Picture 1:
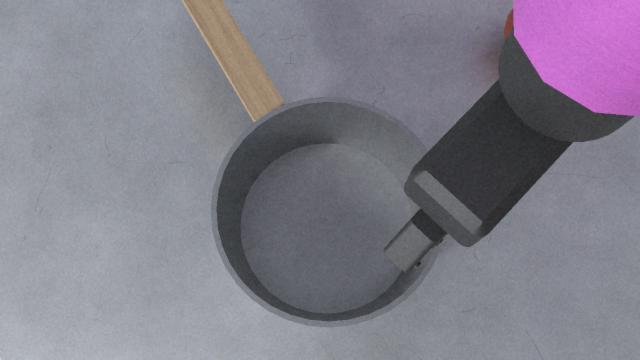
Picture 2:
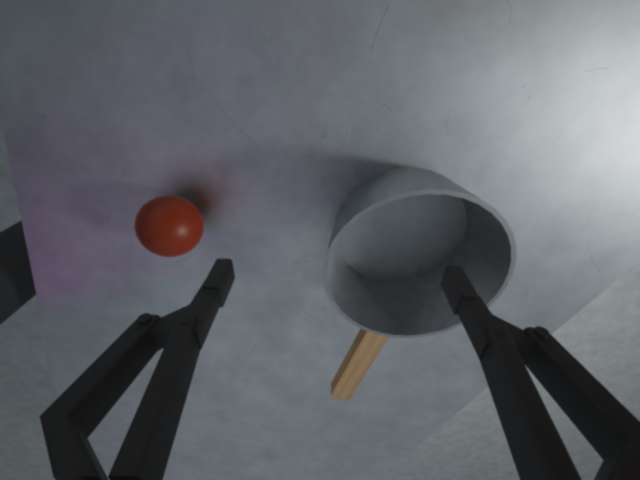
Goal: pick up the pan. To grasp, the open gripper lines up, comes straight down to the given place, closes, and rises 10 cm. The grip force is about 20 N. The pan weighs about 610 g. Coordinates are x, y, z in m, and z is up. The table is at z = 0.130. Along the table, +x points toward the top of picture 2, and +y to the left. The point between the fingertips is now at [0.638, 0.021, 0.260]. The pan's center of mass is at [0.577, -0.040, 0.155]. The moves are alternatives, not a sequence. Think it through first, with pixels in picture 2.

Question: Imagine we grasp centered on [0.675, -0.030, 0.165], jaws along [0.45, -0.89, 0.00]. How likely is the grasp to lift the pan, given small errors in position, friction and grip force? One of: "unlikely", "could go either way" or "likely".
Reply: Open fingertips: [342, 176] and [488, 108]
Their height above the table: 0.035 m
Way in: clear.
Between the pads: nothing. They close 0.010 m to the side of it.
Answer: unlikely

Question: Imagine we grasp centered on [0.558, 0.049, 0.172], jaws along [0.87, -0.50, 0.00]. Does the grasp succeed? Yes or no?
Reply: Open fingertips: [276, 314] and [331, 237]
Their height above the table: 0.042 m
Way in: a finger hits the pan at [331, 244].
Answer: No
